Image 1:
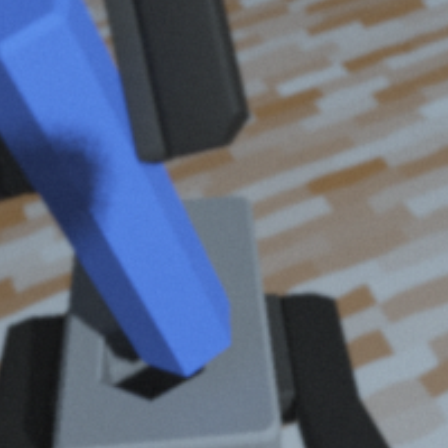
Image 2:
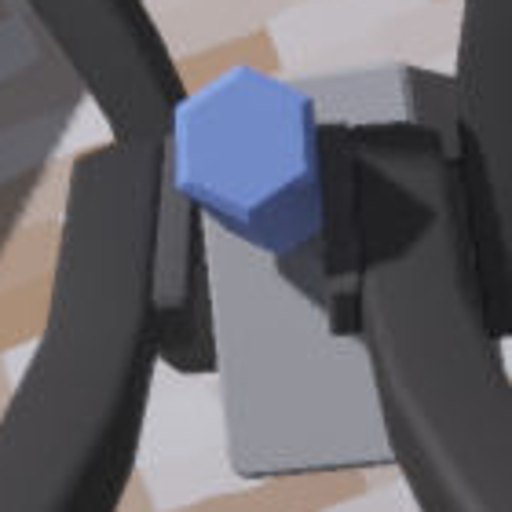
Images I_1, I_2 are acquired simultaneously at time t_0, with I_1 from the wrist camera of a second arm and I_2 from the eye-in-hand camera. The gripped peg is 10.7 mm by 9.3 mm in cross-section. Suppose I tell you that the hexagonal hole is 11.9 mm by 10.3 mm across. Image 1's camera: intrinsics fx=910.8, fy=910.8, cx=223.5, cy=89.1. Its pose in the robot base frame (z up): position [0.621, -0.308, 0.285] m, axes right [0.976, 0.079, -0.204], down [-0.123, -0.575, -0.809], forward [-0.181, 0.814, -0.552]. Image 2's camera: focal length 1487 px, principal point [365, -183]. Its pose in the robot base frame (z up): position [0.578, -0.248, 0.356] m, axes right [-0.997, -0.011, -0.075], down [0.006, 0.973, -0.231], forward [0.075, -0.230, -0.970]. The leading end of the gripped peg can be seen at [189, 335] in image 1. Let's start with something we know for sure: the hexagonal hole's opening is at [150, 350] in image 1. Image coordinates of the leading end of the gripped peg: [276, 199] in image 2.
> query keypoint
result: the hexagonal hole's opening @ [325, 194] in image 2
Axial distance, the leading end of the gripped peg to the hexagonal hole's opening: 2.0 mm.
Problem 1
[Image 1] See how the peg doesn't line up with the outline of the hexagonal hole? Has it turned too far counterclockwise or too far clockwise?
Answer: clockwise
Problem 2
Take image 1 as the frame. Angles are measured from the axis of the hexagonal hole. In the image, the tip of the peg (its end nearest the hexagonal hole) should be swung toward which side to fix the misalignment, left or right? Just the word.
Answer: left
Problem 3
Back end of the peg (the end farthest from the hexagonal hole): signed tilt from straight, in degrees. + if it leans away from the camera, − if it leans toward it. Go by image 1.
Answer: -4°
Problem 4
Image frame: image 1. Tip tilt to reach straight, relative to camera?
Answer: 4° toward the camera.
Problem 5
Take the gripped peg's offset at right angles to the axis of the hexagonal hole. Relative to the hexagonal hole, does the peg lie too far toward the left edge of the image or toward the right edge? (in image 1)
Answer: It lies too far toward the right edge.
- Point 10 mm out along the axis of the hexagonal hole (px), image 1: [140, 283]
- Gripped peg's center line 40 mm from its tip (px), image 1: [27, 42]
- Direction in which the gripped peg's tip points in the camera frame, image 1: [0.29, 0.73, 0.62]
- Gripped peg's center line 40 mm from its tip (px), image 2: [248, 147]
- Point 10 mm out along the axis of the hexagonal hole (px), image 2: [297, 198]
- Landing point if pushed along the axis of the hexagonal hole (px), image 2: [282, 198]
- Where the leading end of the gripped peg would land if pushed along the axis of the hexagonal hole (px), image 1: [190, 348]
